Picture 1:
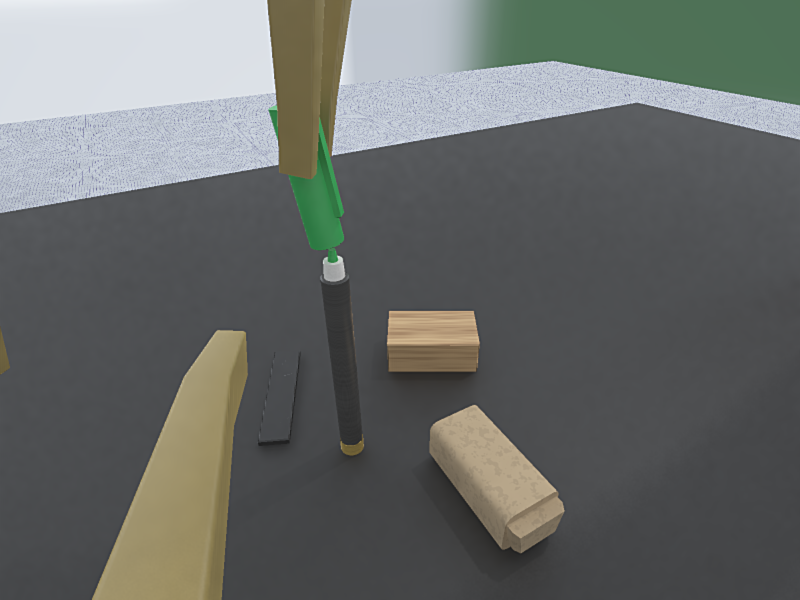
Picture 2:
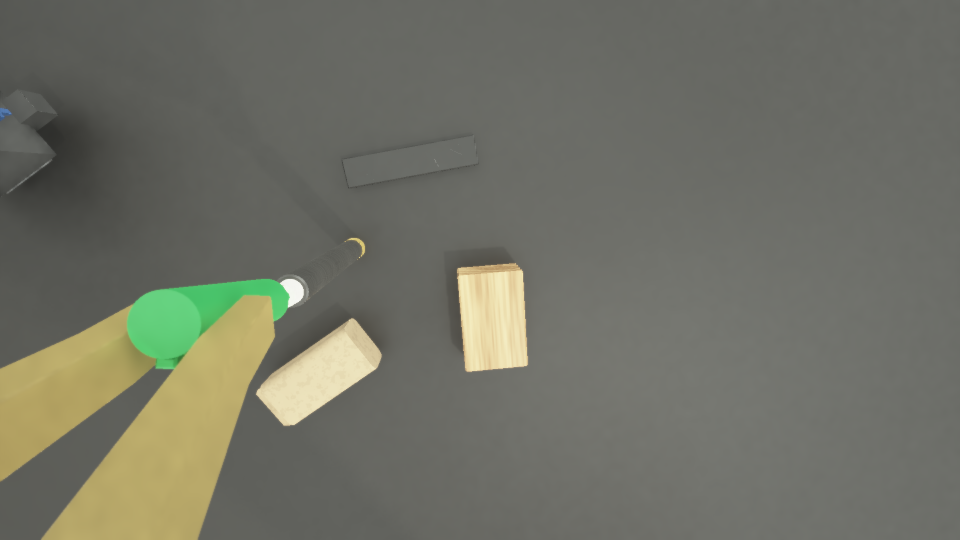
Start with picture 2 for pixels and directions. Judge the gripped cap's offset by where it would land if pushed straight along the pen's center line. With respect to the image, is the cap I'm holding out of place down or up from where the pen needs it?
up

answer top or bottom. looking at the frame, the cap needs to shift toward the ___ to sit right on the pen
bottom

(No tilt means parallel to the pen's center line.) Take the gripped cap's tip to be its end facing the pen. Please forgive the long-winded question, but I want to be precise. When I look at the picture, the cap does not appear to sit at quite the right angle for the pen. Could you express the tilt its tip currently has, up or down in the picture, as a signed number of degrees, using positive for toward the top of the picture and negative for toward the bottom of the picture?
-10°

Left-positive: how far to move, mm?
-1.8 mm

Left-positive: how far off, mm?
1.8 mm
